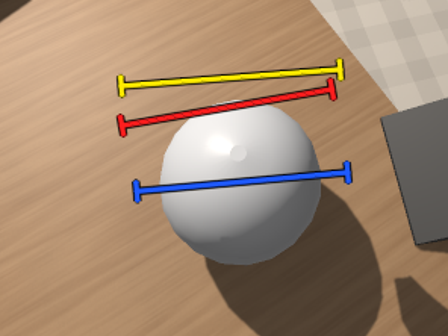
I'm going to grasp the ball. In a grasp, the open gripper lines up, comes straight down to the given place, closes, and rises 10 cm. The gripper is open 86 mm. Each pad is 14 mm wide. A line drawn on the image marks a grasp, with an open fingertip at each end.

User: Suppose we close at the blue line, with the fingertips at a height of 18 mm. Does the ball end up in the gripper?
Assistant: Yes.
